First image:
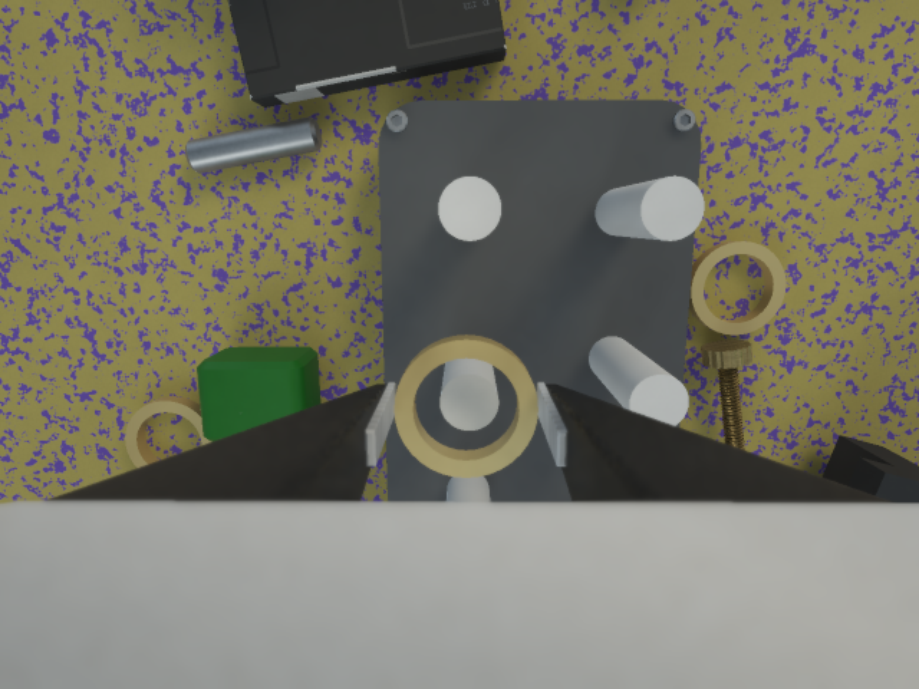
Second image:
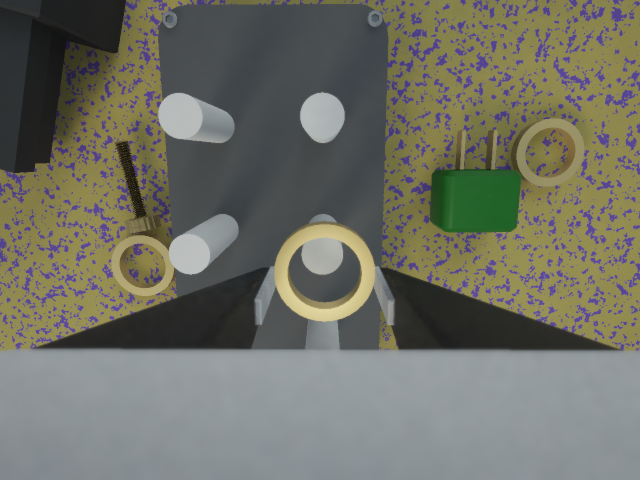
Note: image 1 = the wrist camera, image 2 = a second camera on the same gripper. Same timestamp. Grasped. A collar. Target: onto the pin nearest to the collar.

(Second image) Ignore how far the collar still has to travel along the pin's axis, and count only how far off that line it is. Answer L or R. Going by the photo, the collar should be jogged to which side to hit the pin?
L

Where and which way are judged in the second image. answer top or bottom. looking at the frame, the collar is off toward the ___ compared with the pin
bottom

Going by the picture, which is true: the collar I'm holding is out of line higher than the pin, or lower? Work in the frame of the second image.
lower

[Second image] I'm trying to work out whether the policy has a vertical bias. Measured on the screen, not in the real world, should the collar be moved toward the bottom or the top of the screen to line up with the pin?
Top
